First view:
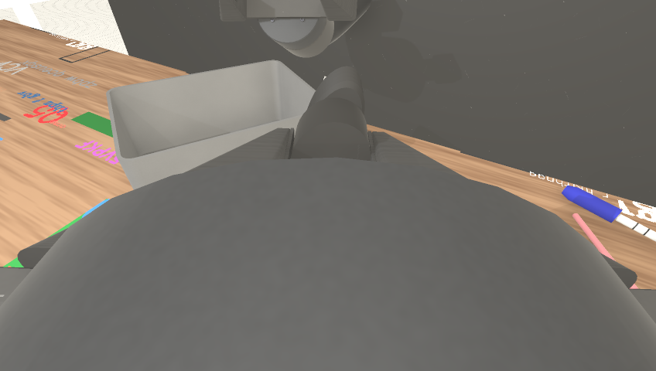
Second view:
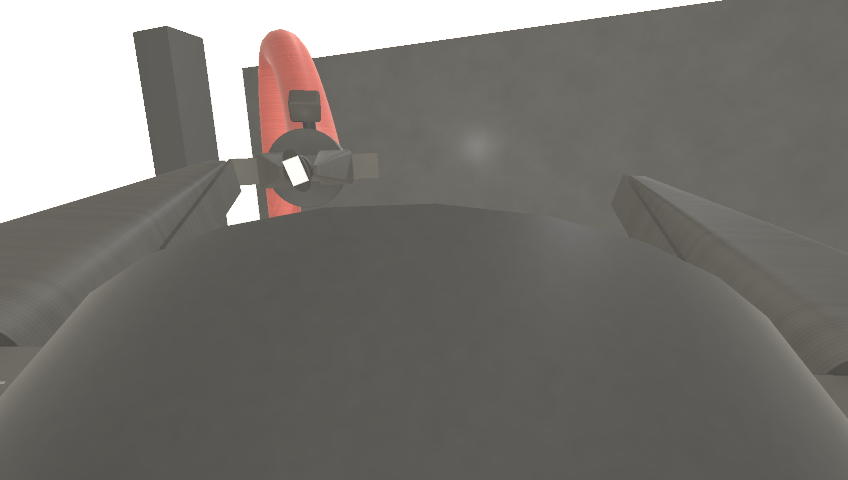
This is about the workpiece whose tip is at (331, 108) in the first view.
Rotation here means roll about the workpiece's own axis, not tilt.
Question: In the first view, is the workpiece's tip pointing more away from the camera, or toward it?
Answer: Away
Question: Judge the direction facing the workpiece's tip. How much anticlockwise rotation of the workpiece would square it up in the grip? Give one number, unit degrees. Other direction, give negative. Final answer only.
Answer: -18
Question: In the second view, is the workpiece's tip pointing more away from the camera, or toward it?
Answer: Toward
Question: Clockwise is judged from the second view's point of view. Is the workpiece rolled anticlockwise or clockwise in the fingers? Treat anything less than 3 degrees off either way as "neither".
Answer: Anticlockwise
